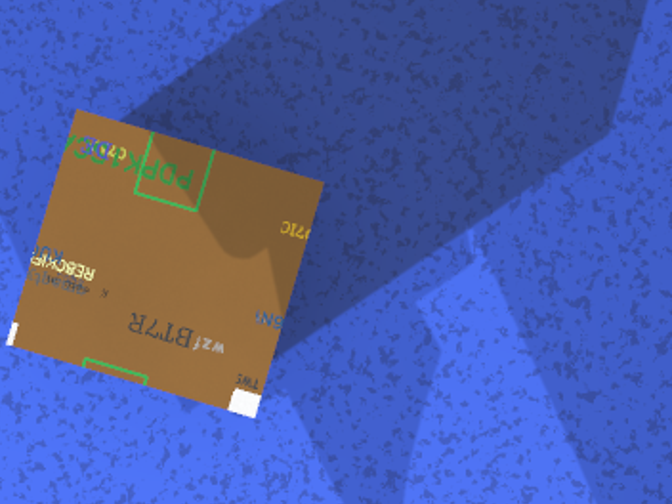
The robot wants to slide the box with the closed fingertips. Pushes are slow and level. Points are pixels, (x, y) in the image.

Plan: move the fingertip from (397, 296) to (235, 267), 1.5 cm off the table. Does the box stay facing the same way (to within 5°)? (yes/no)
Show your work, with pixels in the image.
In the image, it goes mostly left.
The center of mass is at (169, 259). Projected to the push's height, it's at (172, 256).
The push's line passes through the center of mass.
Pushing left, through the center of mass, slides it with almost no turn.
Answer: yes
